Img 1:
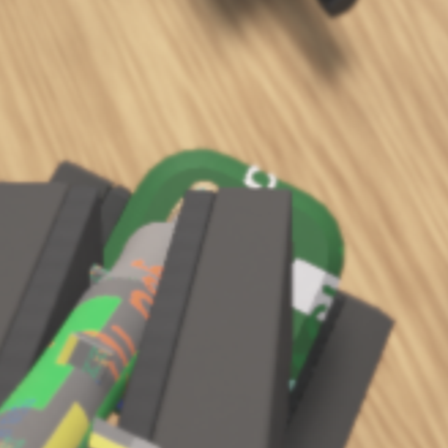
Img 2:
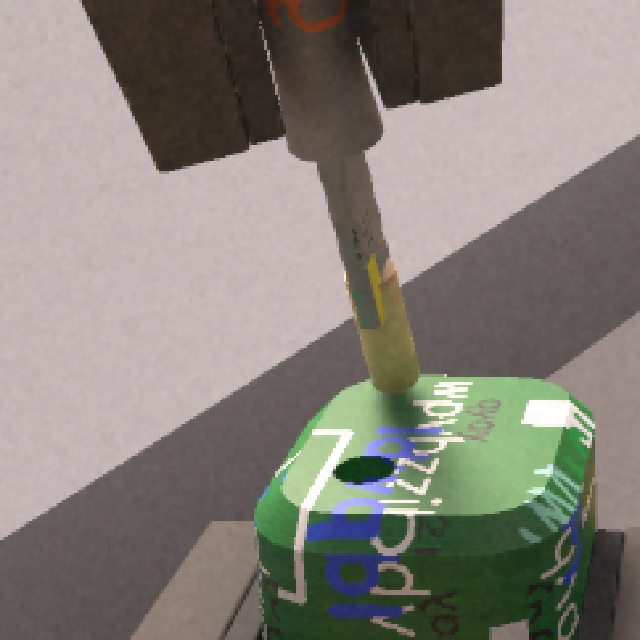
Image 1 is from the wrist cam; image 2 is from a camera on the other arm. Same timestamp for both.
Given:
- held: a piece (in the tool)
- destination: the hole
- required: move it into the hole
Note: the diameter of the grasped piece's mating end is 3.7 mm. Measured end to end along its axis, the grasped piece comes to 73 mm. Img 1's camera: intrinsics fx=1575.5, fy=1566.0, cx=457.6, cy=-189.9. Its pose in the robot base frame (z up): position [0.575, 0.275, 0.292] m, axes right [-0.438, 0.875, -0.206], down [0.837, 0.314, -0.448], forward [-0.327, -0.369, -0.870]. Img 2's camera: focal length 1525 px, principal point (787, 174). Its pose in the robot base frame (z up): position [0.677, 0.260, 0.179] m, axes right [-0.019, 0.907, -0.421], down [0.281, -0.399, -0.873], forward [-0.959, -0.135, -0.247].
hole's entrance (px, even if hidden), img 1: (148, 330)
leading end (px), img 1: (204, 200)
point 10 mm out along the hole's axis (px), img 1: (150, 336)
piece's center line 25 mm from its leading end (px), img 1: (156, 270)
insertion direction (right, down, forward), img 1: [-0.20, 0.25, 0.95]
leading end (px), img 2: (396, 378)
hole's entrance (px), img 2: (364, 469)
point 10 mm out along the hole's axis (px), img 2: (357, 338)
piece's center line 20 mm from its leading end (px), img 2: (343, 166)
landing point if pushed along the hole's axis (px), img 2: (397, 391)
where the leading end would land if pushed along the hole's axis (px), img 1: (204, 200)

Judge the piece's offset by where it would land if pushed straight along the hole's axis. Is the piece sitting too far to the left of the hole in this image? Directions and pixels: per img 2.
No

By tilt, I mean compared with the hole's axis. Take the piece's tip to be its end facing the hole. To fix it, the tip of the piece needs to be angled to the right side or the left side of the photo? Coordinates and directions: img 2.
It needs to be angled to the left side.

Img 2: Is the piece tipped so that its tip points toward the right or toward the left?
Its tip points toward the right.

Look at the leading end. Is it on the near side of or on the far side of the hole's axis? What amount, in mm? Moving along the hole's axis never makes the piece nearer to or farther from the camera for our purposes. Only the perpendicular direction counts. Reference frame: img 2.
12.5 mm to the far side

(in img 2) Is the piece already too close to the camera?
No

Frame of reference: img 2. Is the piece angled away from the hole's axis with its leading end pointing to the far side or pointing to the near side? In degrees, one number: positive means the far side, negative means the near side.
15.6
